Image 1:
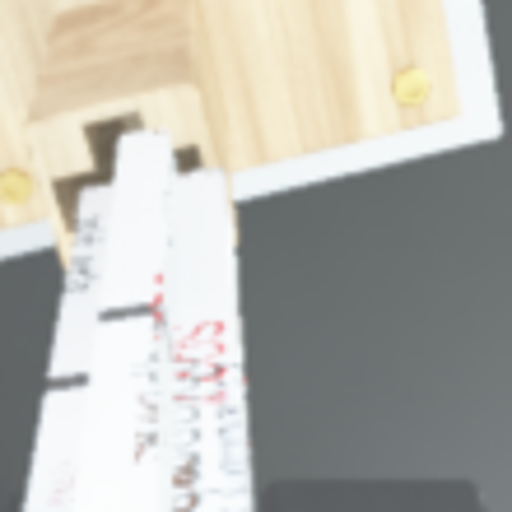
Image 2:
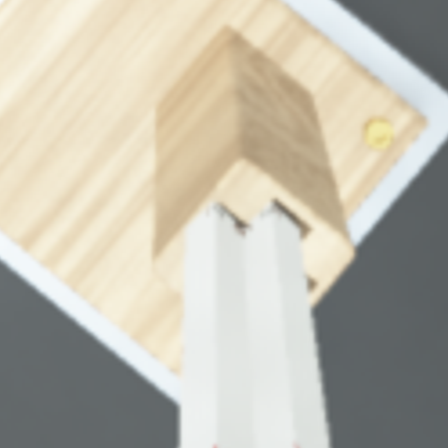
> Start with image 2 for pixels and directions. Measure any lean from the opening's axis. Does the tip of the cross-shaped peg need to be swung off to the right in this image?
No.
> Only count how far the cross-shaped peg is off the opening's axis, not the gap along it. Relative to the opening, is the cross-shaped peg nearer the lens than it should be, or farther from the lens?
Nearer
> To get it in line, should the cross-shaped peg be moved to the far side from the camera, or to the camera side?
To the far side from the camera, 2.2 mm.
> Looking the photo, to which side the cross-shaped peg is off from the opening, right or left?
Left
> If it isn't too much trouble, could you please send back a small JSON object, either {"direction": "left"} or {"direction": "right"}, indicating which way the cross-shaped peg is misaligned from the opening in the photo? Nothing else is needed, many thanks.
{"direction": "left"}
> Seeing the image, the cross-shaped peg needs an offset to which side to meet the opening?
The right
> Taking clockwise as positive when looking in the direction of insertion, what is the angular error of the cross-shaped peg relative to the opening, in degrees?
5°
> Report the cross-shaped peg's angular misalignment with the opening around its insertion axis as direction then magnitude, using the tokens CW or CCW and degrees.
CW 5
